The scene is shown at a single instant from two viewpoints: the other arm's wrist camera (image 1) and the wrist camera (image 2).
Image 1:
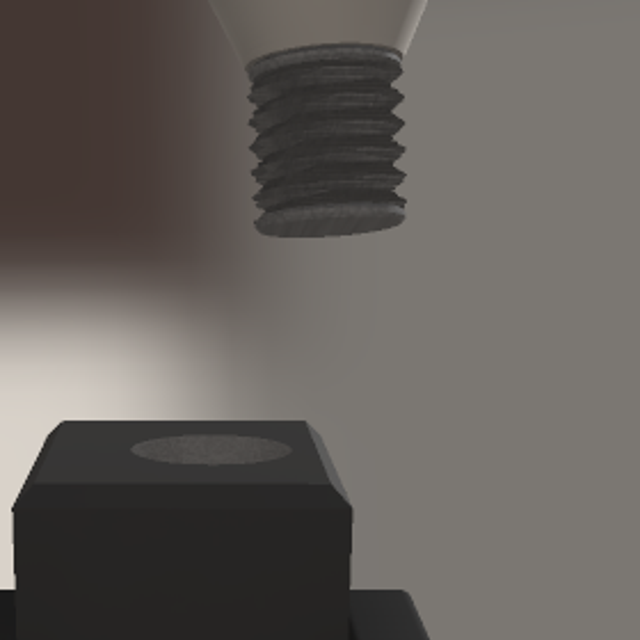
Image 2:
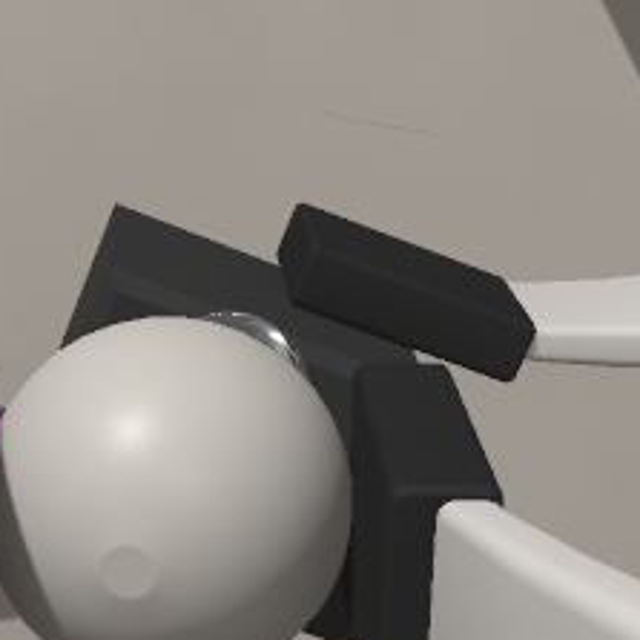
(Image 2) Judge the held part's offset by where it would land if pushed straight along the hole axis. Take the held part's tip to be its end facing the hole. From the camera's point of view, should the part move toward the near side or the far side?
Toward the far side.
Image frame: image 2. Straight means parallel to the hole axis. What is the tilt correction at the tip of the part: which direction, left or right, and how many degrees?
Left, 11°
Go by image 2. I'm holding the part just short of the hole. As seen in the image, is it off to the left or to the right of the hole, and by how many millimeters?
To the right, 1 mm
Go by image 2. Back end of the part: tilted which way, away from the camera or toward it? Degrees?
Toward the camera, 2°
